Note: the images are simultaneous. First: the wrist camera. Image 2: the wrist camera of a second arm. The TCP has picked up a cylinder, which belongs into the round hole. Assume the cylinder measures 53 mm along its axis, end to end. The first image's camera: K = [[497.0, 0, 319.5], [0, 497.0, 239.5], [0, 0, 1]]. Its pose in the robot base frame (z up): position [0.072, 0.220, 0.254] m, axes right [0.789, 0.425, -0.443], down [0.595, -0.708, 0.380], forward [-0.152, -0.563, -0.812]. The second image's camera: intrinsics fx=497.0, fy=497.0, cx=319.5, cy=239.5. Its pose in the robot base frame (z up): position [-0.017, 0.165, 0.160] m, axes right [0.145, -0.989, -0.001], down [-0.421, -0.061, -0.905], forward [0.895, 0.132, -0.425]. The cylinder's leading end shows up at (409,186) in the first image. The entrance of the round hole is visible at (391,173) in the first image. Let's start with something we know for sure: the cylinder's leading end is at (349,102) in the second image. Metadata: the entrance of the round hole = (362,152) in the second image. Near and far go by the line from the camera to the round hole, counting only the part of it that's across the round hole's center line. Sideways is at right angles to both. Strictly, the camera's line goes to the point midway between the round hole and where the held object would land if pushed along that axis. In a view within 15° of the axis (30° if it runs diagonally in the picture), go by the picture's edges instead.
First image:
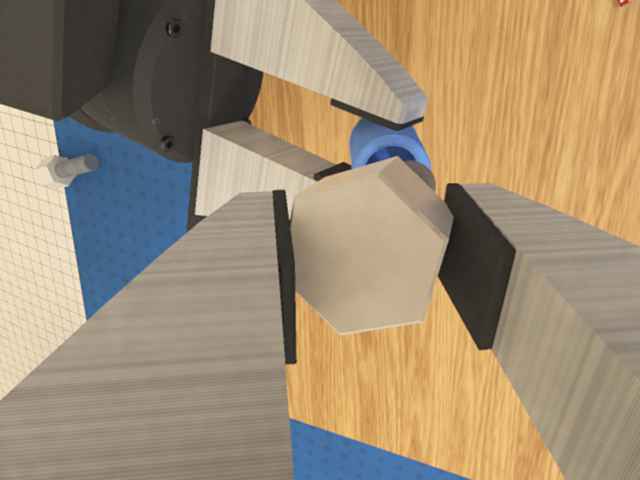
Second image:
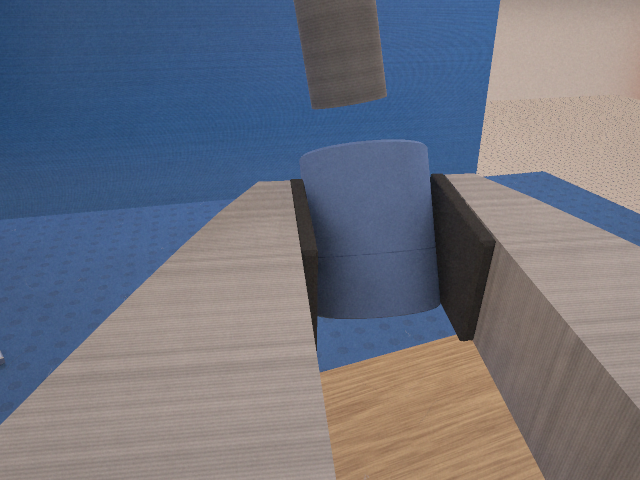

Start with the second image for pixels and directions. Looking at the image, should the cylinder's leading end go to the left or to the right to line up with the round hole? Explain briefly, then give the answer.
Tip at (349,102), round hole at (362,152)
Gap along the axis ≈ 8.8 mm
Pushed straight in, it lands at (353,156)
Its miss has a component of 9.0 px to the left
Scale that way ≈ 6.39 px/mm
Offset = 9.0 / 6.39 = 1.4 mm
Answer: right
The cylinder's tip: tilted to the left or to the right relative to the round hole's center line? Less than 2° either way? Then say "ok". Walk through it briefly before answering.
Tip at (349,102)
10 mm back along its center line: (339,35)
If it were straight, that would be at (343,39)
The difference has a component of 3.7 px to the left
At about 6.39 px/mm, that's 3.7 / 6.39 = 0.6 mm
Its rear end leans asin(0.6 / 10) = 3° that way, so its tip points to the right
Answer: right
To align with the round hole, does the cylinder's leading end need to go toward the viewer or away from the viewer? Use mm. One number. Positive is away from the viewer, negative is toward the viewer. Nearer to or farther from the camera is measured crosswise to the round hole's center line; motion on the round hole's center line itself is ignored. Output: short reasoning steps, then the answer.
The second image: tip at (349,102), round hole at (362,152)
The first image: tip at (409,186), round hole at (391,173)
Let g be the gap along the axis, d the offset away from the second image's camera, and s the offset to the right in the second image
s ≈ -1.4 mm
In the second image it looks 8.2 mm out along the axis: 0.99 g - 0.17 d = 8.2
In the first image it looks 3.1 mm across the axis (right is positive): 0.74 d - 0.68 s = 3.1
Solving: g = 8.8 mm, d = 2.9 mm
Answer: -2.9
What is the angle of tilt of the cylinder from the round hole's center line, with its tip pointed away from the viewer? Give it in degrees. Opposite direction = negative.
20
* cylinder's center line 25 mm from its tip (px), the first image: (391,212)
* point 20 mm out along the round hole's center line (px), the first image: (401,207)
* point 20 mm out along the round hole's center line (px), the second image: (351,23)
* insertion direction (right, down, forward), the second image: [0.08, 1.00, 0.00]
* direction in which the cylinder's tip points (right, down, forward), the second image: [0.17, 0.93, 0.33]
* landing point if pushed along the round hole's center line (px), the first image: (404,172)
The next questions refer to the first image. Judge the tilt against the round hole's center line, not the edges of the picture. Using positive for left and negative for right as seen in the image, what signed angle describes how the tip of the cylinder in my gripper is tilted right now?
-11°
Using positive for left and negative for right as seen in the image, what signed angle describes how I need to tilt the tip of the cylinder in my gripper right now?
11°
